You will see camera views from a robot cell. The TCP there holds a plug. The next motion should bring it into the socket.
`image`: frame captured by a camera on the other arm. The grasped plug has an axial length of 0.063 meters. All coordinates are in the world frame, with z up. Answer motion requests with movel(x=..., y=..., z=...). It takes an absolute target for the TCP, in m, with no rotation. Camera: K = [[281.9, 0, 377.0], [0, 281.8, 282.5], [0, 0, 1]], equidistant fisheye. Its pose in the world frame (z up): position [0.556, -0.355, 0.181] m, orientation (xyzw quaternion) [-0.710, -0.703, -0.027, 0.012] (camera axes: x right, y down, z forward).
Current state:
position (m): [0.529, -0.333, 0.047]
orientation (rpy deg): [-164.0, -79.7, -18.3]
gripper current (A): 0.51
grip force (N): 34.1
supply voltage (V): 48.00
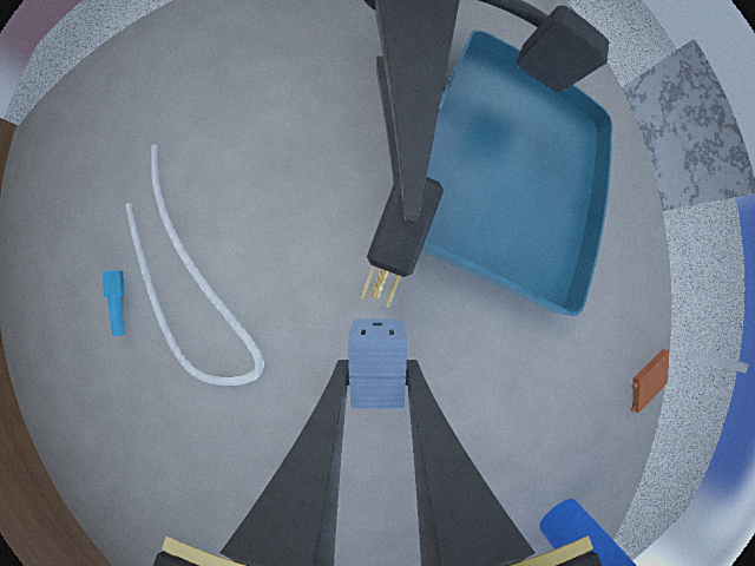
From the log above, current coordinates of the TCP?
[0.529, -0.333, 0.047]

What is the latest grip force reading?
34.1 N
